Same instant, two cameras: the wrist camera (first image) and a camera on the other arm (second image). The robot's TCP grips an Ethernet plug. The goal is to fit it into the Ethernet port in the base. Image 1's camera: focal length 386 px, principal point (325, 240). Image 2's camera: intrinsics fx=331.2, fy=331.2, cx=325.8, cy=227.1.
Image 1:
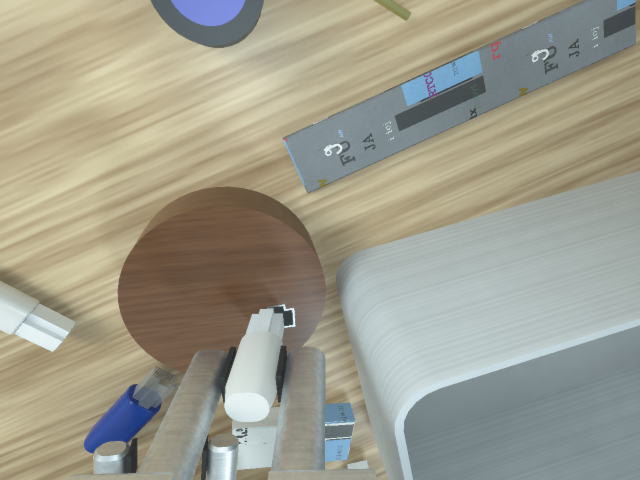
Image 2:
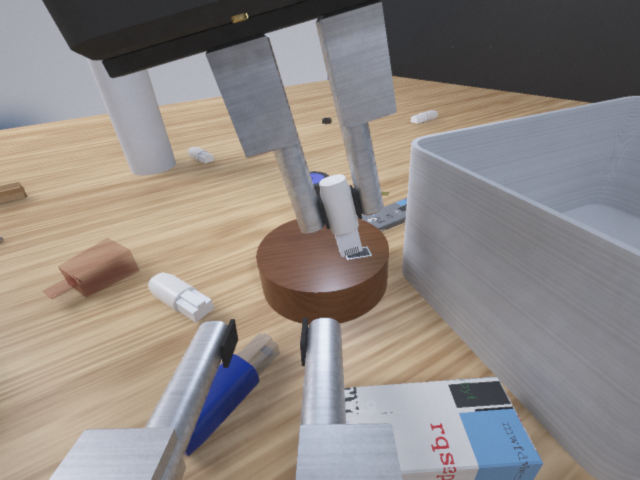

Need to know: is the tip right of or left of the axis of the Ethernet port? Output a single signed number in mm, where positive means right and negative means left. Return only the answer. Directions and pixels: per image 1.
-3.4
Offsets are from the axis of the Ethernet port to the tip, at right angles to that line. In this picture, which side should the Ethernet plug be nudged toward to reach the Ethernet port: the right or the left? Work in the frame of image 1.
It should be nudged toward the right.
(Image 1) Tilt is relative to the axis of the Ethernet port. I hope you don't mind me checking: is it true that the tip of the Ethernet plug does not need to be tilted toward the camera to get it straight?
No
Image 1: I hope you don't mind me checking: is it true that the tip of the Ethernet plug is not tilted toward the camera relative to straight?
Yes
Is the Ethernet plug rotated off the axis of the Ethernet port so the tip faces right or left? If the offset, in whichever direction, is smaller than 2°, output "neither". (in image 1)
Right
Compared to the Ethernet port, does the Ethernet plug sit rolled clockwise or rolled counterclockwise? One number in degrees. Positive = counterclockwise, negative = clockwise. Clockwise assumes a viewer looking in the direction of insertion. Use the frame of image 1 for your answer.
0.7
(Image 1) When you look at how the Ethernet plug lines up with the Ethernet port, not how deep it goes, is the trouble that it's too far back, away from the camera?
No
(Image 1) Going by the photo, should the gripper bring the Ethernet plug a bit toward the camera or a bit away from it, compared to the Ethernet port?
A bit away from the camera, 0.8 mm.
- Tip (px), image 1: (268, 320)
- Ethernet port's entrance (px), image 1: (277, 319)
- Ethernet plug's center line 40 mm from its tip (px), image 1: (248, 401)
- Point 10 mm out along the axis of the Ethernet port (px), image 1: (279, 335)
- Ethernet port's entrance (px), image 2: (357, 252)
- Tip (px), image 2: (350, 251)
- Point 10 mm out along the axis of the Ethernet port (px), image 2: (357, 237)
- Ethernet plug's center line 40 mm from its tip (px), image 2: (333, 184)
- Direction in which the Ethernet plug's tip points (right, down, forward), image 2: [0.25, 0.83, 0.50]
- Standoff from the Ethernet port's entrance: 1.3 mm
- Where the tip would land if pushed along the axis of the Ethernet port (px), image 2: (350, 253)
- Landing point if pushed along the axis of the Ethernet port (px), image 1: (268, 318)
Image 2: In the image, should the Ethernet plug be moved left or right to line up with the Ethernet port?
Right
